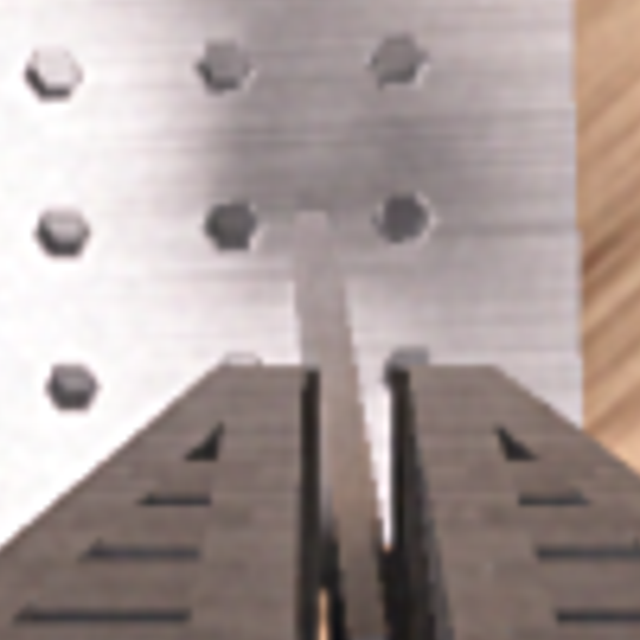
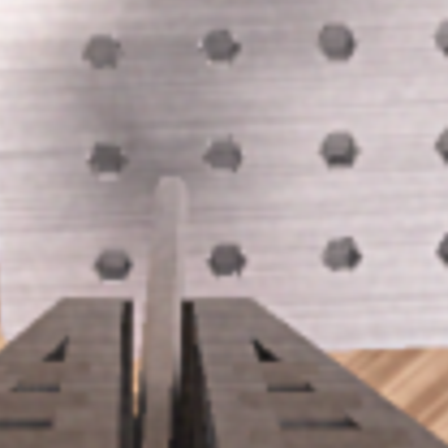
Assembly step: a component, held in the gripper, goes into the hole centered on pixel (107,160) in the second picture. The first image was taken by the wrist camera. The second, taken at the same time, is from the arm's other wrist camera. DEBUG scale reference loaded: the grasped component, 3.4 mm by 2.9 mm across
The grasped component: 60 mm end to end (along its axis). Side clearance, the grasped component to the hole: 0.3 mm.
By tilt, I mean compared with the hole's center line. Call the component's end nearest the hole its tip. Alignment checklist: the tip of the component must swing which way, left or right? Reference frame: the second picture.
left
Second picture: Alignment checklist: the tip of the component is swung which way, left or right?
right
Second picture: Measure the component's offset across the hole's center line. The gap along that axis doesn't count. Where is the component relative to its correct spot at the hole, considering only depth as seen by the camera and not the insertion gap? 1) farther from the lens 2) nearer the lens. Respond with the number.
1
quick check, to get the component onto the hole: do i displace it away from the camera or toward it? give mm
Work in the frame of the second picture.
toward the camera, 1.4 mm
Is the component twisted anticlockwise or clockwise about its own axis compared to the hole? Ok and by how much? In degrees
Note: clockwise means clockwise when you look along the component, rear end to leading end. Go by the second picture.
Hard to tell from this view: somewhere between 21.0° clockwise and 14.0° anticlockwise. A closer look or another angle would help.
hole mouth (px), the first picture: (404,220)
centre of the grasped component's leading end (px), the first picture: (311,229)
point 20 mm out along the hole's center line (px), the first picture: (416,316)
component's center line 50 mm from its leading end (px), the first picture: (353,560)
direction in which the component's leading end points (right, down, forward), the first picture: [-0.05, -0.14, 0.99]
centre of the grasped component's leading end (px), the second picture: (171,188)
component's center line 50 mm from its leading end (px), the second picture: (159,405)
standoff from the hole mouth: 6.0 mm
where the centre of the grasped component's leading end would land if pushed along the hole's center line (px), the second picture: (170,171)
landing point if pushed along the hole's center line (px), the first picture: (311,203)
